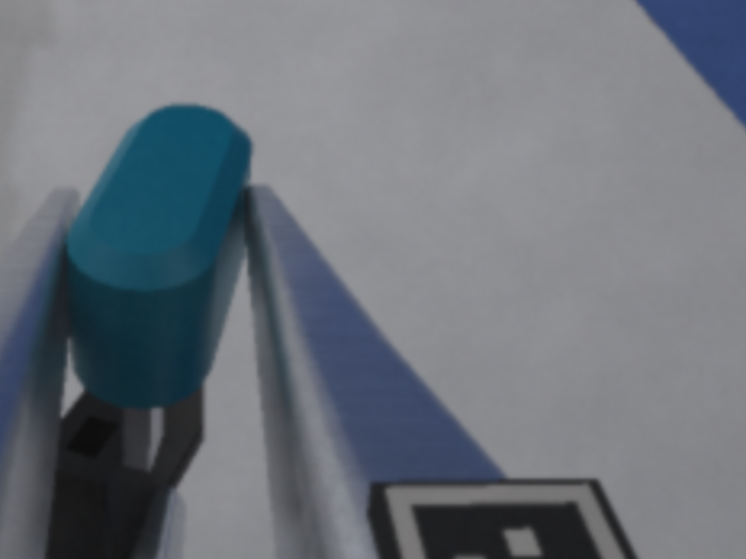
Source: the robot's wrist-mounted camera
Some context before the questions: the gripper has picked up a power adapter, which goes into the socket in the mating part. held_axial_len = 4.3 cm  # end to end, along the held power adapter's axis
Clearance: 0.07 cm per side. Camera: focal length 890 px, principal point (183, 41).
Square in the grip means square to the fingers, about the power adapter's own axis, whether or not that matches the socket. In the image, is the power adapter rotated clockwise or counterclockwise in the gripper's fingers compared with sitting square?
clockwise
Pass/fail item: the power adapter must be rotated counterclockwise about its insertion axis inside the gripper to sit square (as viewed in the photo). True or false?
True
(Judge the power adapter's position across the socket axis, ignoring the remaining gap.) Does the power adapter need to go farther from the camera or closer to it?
Farther from the camera, by 4.4 mm.
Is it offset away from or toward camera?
Toward
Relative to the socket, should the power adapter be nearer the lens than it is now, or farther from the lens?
Farther
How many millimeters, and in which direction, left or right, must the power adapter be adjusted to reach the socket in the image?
6.0 mm, left
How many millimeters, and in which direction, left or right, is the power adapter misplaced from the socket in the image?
6.0 mm, right
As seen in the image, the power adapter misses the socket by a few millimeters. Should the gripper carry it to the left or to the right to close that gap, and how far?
To the left, 6.0 mm
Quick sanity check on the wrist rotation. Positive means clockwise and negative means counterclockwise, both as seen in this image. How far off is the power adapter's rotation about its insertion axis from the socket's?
-9.8°
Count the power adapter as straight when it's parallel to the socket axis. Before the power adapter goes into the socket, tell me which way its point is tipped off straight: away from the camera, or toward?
Away
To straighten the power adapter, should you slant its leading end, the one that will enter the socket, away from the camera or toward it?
toward
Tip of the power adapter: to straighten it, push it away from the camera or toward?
Toward
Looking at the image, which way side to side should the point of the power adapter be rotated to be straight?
Right
